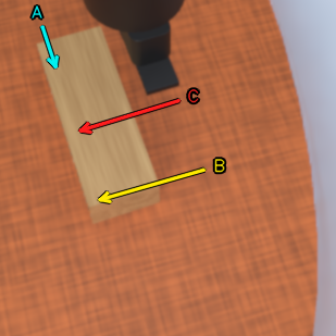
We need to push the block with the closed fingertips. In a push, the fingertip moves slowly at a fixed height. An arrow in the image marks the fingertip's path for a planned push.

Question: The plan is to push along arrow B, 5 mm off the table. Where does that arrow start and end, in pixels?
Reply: From [203, 169] to [100, 199]

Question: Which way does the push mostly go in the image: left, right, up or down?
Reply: left

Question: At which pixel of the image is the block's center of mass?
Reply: [96, 121]

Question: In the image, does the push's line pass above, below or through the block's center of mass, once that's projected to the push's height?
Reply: Below it

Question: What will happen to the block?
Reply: It slides, and turns clockwise by about 30° (seen from above).
